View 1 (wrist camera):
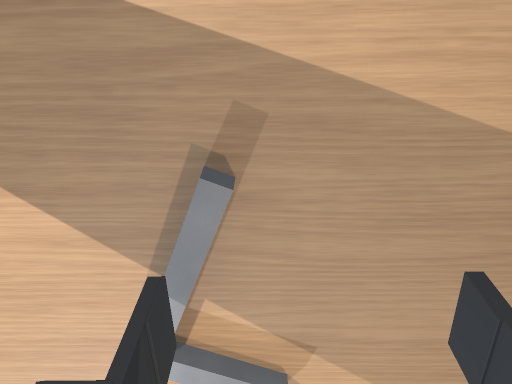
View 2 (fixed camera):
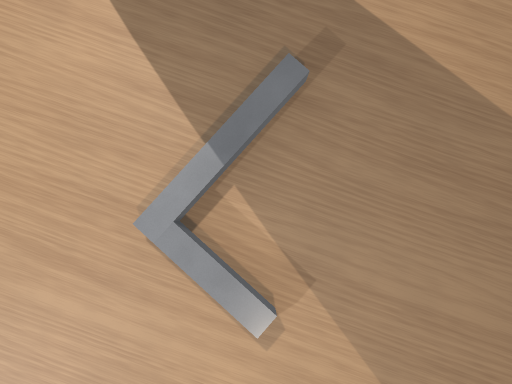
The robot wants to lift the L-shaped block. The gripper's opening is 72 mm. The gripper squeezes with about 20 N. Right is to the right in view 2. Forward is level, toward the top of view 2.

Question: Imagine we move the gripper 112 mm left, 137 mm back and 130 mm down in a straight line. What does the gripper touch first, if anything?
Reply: The L-shaped block
